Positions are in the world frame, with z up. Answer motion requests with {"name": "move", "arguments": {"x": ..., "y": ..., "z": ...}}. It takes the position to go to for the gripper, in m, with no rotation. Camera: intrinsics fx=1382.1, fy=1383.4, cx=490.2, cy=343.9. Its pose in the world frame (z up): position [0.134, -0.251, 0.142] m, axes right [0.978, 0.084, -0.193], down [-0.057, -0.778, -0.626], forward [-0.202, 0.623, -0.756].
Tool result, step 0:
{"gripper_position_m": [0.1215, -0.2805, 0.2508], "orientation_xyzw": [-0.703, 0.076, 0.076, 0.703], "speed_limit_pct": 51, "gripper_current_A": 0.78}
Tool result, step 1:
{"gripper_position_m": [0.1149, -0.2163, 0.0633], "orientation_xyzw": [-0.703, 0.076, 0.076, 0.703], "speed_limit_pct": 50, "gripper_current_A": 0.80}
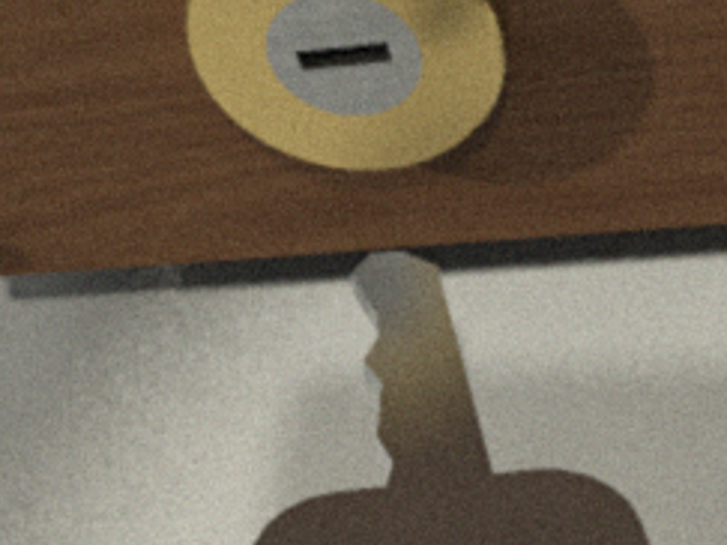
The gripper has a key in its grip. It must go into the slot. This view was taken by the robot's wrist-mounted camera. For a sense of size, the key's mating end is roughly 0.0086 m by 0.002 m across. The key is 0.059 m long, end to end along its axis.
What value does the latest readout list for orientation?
[-0.703, 0.076, 0.076, 0.703]

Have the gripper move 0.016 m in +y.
{"name": "move", "arguments": {"x": 0.1149, "y": -0.2003, "z": 0.0633}}

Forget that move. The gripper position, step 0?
[0.1215, -0.2805, 0.2508]

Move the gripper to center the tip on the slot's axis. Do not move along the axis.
{"name": "move", "arguments": {"x": 0.1113, "y": -0.2163, "z": 0.0738}}
